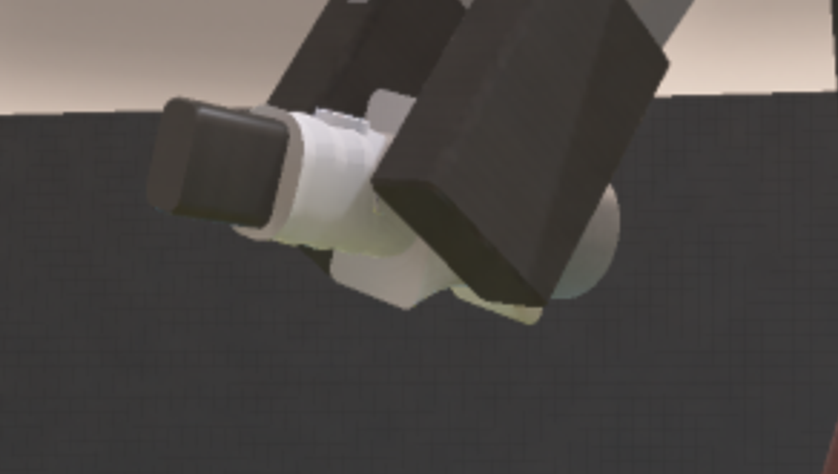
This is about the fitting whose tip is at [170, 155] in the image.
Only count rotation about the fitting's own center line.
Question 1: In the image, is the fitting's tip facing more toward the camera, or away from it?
Toward
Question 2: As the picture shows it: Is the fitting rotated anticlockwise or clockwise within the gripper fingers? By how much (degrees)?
10° clockwise
